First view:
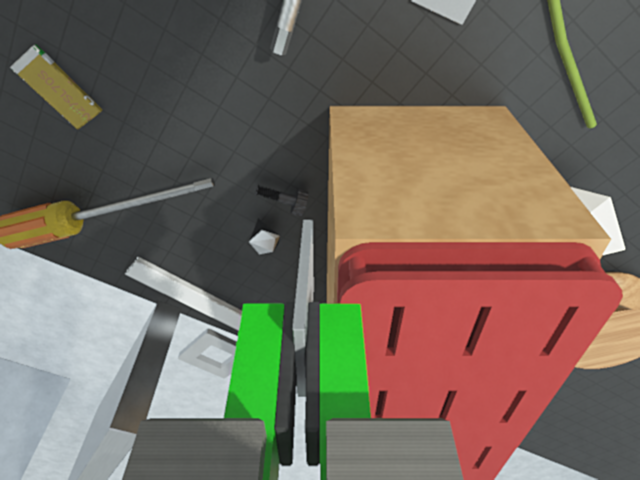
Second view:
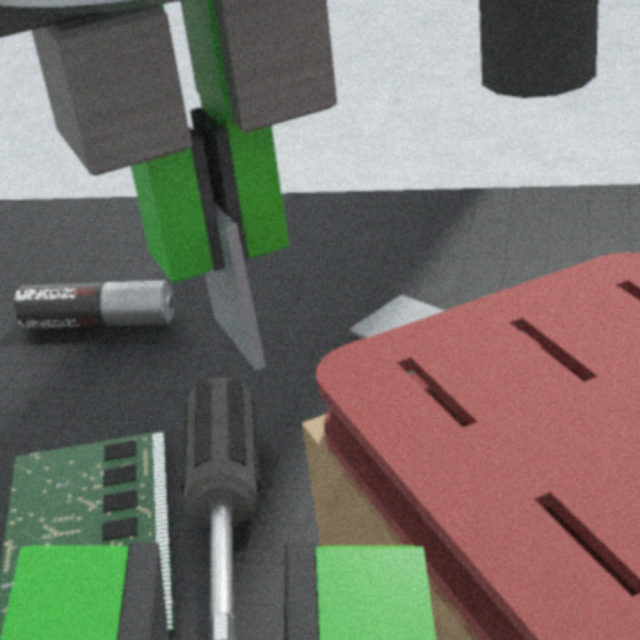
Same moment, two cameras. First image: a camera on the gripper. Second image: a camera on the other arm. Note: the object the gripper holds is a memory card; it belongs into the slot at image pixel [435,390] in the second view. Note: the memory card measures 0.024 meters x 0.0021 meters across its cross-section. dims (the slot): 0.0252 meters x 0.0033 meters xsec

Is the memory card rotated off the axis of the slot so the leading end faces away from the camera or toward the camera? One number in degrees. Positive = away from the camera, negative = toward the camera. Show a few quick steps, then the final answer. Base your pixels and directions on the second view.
Leading end at (239, 342)
10 mm back along its center line: (230, 301)
If it were straight, that would be at (231, 300)
The difference has a component of 0.3 px toward the camera
At about 2.51 px/mm, that's 0.3 / 2.51 = 0.1 mm
Its back end leans asin(0.1 / 10) = 1° that way, so its leading end points away from the camera
=> 1

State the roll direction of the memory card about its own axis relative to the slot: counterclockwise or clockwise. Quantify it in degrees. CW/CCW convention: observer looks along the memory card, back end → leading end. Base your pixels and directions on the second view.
0°

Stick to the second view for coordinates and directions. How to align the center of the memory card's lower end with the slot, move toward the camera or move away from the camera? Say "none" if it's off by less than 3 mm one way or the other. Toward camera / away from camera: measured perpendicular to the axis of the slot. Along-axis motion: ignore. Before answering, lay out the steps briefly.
The second view: leading end at (239, 342), slot at (435, 390)
The first view: leading end at (308, 256), slot at (394, 332)
Let g be the gap along the axis, d the offset away from the second view's camera, and s the offset to the right in the second view
s ≈ -37.0 mm
In the second view it looks 12.4 mm out along the axis: 0.81 g + 0.58 d + 0.06 s = 12.4
In the first view it looks -21.6 mm out along the axis: 0.81 g - 0.49 d + 0.32 s = -21.6
Solving: g = 1.7 mm, d = 22.8 mm
=> Toward
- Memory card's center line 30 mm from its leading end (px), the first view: (301, 358)
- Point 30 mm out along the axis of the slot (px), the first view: (409, 427)
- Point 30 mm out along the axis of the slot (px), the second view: (426, 249)
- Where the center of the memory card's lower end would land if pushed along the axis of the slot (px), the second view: (240, 349)
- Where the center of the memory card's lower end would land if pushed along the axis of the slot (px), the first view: (309, 251)

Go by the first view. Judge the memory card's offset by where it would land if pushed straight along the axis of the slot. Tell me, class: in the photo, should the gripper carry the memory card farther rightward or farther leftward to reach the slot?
It should carry it farther rightward.

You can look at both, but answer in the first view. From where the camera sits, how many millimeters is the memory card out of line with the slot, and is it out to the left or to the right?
22.2 mm, to the left
